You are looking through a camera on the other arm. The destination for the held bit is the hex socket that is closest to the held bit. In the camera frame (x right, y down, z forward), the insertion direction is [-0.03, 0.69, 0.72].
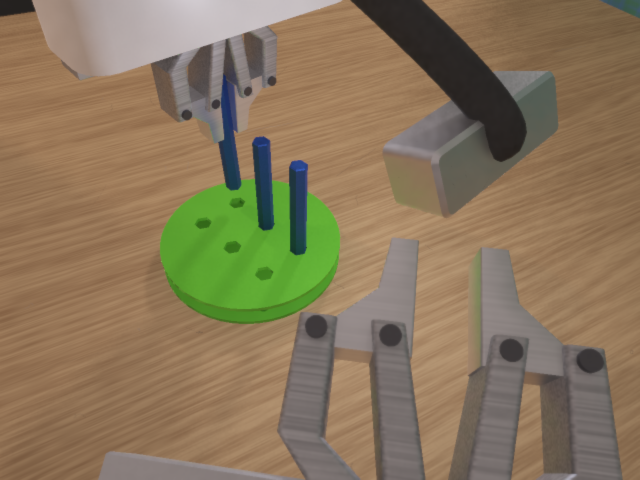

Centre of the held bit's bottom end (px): (234, 186)
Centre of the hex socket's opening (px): (237, 202)
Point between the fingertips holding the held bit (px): (224, 130)
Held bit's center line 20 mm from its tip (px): (229, 157)
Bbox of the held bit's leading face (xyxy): [227, 182, 240, 190]
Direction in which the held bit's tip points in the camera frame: [0.00, 0.70, 0.72]
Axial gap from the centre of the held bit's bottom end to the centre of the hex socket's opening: 11.9 mm
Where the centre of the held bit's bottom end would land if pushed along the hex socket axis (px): (235, 202)
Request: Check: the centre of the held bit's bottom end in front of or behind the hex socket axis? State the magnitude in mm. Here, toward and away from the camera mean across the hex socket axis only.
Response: 0.4 mm behind
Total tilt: 2.1°
